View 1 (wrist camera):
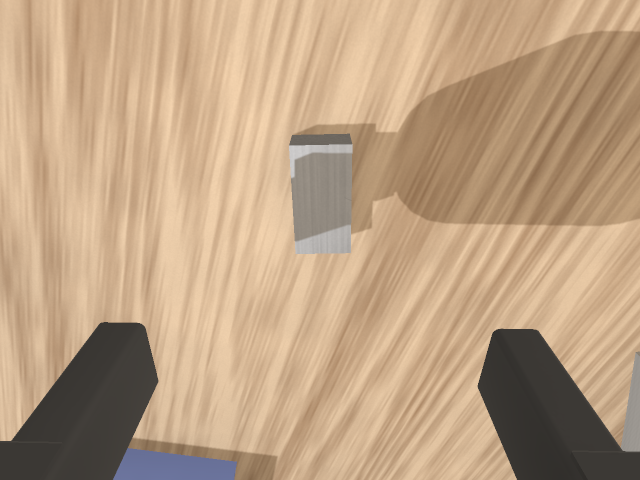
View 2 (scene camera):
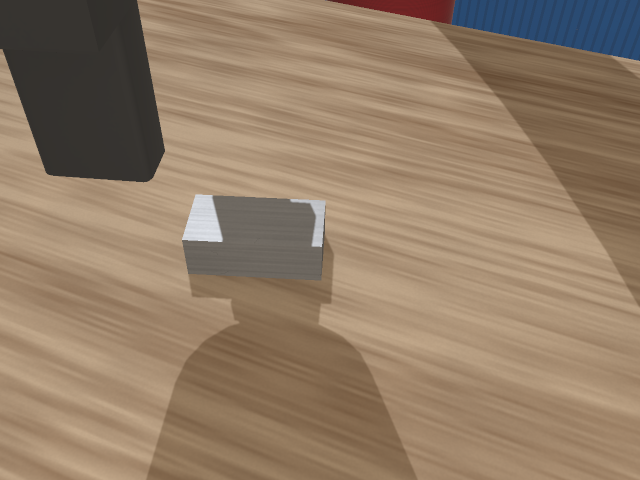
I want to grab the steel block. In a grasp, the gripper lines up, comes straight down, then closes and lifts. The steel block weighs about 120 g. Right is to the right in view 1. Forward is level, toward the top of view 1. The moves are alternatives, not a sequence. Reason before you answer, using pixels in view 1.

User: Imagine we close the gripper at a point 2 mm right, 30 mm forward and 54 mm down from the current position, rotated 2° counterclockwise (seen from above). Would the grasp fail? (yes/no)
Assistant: Open fingertips: (199, 185) and (452, 179)
Their height above the table: 21 mm
Way in: clear.
Between the pads: nothing. They close 5 mm short of it.
Answer: yes

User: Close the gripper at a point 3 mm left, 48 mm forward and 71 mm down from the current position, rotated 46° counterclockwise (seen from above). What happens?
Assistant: Open fingertips: (236, 198) and (406, 21)
Their height above the table: 4 mm
Way in: clear.
The fingers overlap it by 12 mm from their tips.
They only catch its edge, so the first finger pushes it aside.
Answer: A finger catches its edge, and pushes it aside.

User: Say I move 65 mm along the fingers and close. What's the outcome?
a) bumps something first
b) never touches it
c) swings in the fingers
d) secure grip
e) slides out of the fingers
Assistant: Open fingertips: (212, 239) and (428, 243)
Their height above the table: 10 mm
Way in: clear.
The fingers overlap it by 6 mm from their tips.
Width at the pads: 21 mm
Once gripped, the pads press on it head-on.
Weight: about 120 g
Center of mass: (322, 195), 17 mm horizontally from the middle of where it's gripped
The pads can hold that.
Answer: d
